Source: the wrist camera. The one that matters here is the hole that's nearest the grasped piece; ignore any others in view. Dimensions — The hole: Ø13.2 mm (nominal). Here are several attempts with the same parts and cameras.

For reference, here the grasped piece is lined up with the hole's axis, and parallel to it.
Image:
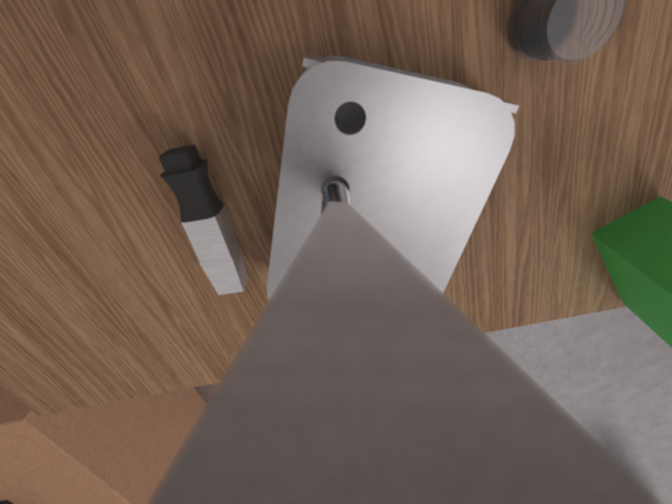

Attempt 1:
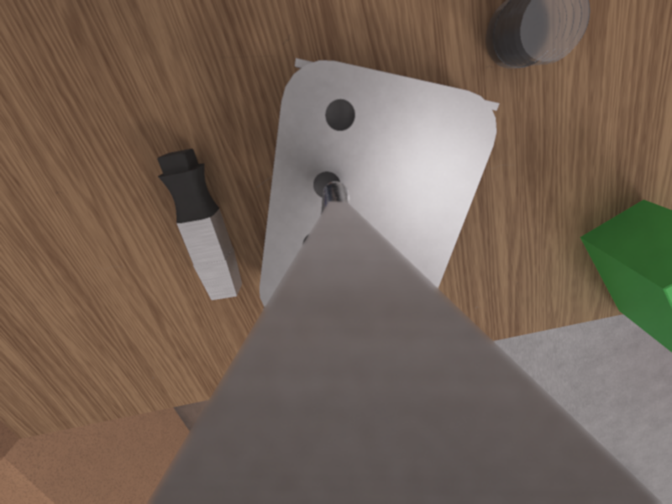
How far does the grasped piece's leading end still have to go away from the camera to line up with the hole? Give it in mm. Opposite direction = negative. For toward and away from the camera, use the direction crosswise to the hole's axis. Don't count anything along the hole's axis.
-0.9
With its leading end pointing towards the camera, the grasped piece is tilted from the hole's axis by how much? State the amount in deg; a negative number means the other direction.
6

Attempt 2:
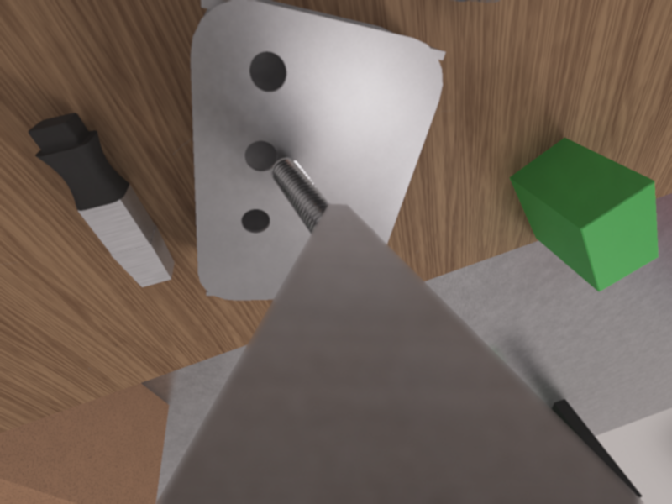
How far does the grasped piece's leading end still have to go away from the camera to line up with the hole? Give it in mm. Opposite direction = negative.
-5.7
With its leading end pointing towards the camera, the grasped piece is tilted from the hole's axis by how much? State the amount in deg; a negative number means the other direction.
9

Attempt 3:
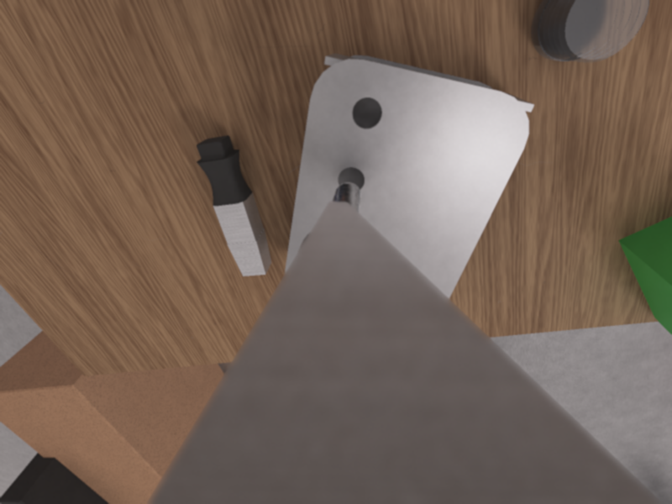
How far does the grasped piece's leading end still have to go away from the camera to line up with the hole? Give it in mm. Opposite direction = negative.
-0.3
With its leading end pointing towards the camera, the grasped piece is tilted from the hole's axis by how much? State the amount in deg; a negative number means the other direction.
0

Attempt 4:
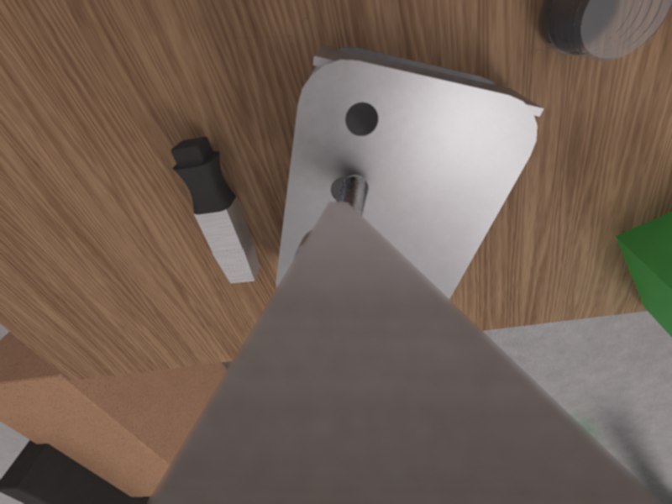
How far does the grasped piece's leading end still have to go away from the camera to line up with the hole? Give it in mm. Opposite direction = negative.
2.9
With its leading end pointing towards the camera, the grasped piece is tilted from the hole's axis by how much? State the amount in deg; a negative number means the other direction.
-1

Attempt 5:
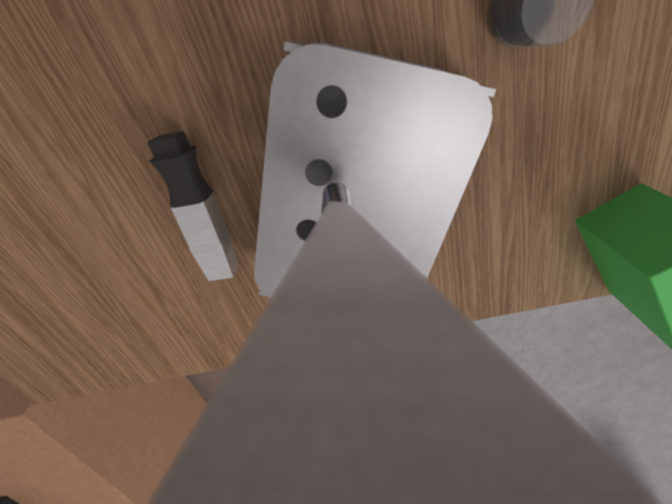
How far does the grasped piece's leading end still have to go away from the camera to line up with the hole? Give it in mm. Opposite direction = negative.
-4.9
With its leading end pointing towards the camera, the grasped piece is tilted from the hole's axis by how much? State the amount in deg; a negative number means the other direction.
0

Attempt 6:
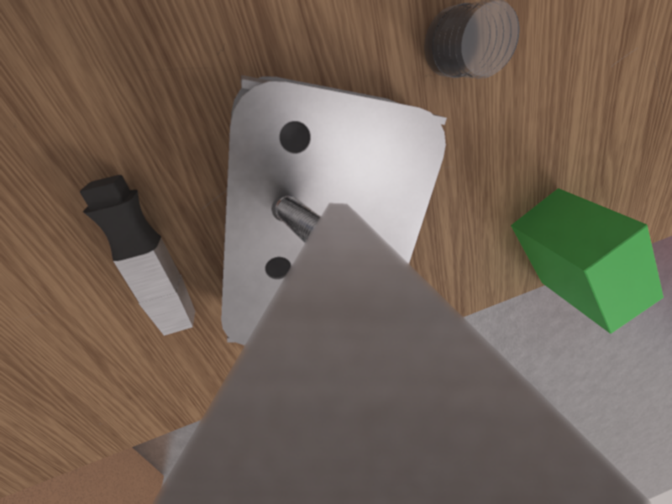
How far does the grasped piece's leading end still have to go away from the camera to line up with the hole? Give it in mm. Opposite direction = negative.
1.4

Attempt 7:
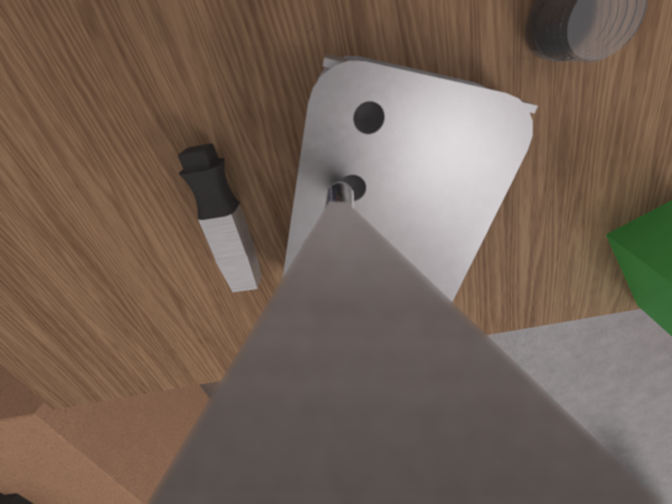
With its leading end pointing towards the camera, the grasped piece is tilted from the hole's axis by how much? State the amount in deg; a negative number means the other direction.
0
